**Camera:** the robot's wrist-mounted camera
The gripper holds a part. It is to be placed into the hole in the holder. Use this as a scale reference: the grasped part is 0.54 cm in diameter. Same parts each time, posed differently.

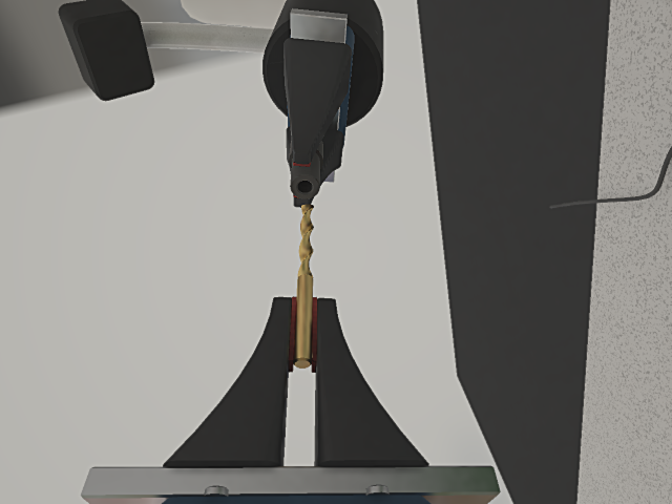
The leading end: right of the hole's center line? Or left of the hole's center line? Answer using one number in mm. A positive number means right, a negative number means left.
1.4
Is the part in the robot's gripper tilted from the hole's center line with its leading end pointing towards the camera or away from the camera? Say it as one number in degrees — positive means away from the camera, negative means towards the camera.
0
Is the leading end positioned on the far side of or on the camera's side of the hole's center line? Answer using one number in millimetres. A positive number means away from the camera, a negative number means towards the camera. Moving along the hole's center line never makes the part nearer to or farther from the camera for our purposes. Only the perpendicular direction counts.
9.2

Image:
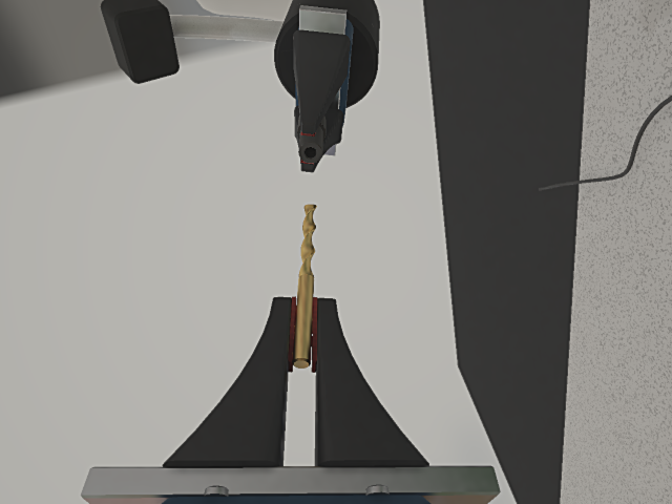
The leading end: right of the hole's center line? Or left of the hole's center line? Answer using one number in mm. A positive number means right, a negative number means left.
1.0
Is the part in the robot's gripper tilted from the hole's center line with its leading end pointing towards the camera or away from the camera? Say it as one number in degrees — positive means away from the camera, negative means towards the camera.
1
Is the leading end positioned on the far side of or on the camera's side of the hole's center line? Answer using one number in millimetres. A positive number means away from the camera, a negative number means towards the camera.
-0.9

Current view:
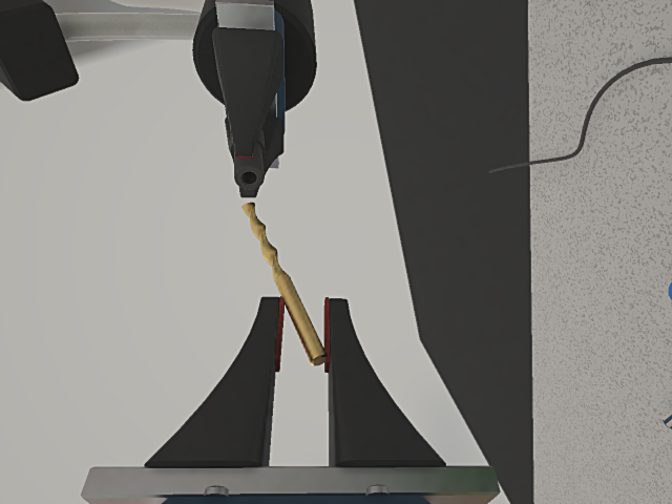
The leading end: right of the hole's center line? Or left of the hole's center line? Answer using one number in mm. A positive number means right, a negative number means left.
-1.0
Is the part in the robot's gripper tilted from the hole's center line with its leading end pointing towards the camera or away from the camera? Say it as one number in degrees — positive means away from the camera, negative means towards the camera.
0
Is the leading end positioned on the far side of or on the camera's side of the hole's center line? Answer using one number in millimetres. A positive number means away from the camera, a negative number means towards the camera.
5.6

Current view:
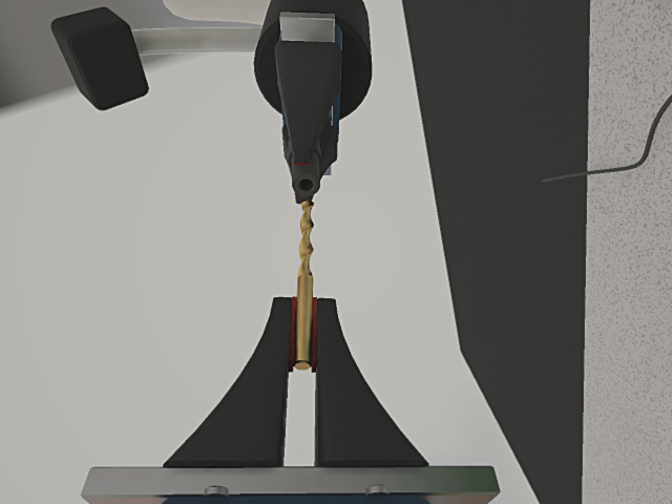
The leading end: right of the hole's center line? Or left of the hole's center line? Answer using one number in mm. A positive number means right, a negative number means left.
0.3
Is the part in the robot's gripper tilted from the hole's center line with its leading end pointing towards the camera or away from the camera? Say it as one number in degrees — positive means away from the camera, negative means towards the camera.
0
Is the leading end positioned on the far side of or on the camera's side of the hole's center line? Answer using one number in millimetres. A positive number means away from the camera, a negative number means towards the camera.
3.0

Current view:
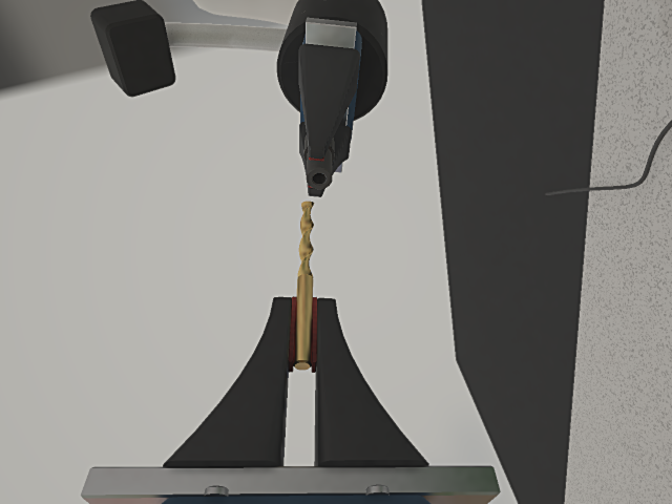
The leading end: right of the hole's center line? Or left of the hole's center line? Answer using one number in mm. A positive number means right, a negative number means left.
-4.7
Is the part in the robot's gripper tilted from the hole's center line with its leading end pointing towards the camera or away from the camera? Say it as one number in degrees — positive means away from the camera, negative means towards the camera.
0
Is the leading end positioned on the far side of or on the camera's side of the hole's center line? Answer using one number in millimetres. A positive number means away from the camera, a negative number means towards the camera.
-3.3

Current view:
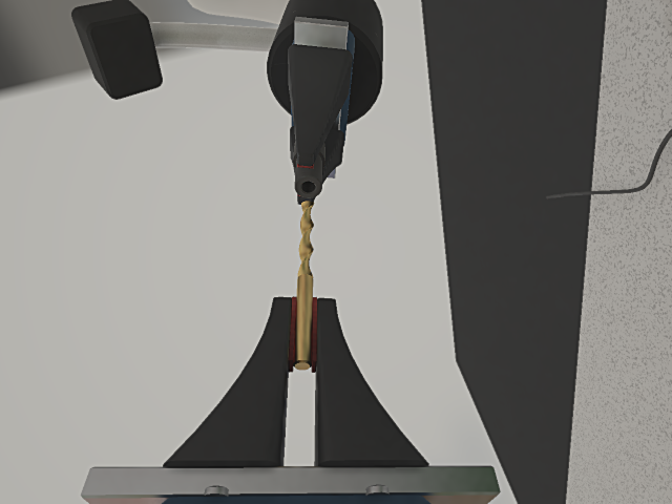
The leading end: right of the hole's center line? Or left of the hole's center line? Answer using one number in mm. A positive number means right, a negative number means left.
0.0
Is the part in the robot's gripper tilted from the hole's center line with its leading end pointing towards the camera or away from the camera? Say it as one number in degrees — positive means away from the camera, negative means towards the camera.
0
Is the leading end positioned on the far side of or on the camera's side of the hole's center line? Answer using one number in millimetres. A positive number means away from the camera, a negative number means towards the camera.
0.0

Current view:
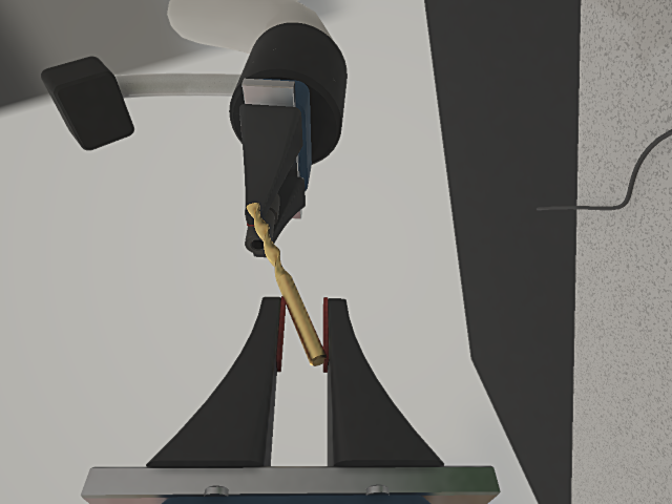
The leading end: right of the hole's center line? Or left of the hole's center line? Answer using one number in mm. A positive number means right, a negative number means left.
-4.8
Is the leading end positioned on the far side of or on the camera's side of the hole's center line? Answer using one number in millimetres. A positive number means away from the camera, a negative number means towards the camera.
-24.1

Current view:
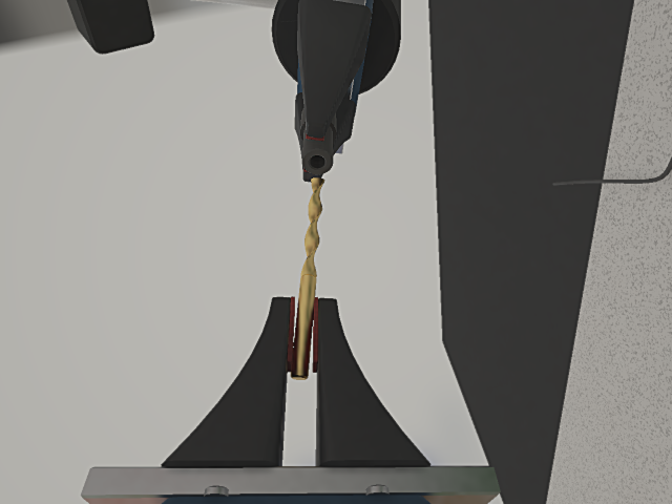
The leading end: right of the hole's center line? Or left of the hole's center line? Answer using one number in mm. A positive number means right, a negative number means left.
0.4
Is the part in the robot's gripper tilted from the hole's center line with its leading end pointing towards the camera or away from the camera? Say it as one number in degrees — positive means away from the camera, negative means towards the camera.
-14
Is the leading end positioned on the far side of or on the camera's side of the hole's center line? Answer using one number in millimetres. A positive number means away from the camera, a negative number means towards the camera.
4.9
